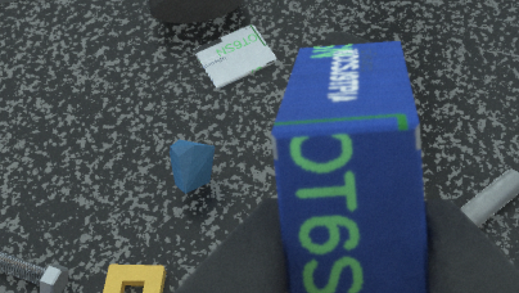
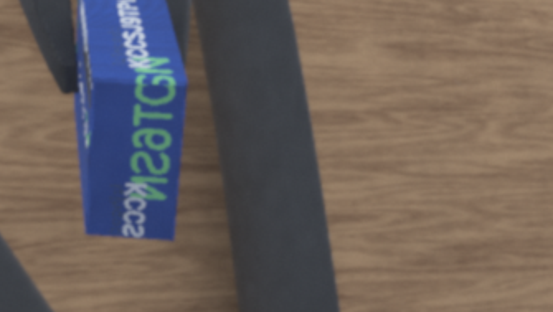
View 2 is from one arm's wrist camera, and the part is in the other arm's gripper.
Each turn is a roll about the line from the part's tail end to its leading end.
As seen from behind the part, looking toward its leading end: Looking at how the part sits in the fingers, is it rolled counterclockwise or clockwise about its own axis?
counterclockwise
